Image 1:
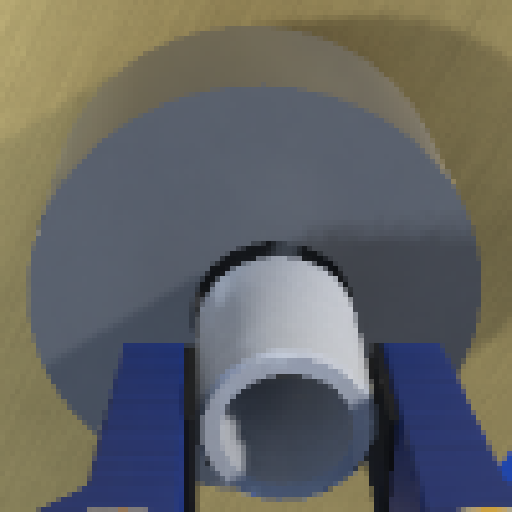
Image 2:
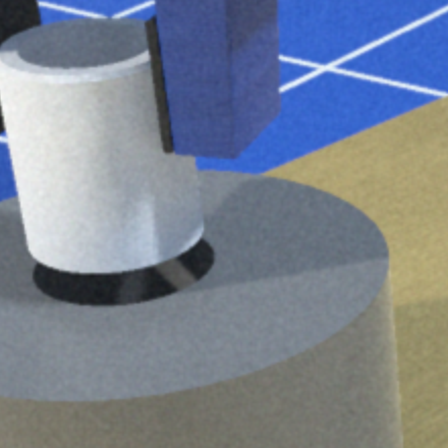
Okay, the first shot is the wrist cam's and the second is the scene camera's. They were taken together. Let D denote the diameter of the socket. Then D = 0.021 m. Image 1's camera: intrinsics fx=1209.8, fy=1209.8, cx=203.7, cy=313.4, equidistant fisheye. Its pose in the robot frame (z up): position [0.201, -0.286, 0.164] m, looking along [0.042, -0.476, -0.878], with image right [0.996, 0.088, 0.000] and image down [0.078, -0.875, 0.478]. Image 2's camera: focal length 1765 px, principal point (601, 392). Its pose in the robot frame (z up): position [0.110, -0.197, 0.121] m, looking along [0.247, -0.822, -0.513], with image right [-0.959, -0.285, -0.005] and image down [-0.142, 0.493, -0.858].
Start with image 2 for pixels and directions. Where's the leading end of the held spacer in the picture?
(116, 234)
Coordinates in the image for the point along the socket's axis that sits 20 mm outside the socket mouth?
(99, 104)
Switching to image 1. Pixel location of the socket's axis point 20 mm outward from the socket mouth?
(281, 399)
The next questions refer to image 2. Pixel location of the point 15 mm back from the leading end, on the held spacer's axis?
(97, 112)
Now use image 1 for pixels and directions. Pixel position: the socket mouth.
(272, 314)
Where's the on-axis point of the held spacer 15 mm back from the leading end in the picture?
(283, 392)
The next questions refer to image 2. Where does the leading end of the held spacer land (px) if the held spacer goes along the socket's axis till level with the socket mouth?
(121, 265)
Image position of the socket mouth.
(124, 264)
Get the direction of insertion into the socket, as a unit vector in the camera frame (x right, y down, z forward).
[0.00, 0.86, 0.51]
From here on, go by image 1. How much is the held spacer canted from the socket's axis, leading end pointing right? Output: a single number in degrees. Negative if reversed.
0
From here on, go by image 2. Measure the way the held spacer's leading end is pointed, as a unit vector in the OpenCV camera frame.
[0.00, 0.86, 0.51]
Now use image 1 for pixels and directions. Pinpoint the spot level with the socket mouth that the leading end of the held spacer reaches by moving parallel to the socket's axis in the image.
(274, 312)
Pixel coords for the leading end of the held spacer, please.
(276, 328)
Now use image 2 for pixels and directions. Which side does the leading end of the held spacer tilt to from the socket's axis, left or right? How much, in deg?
0°
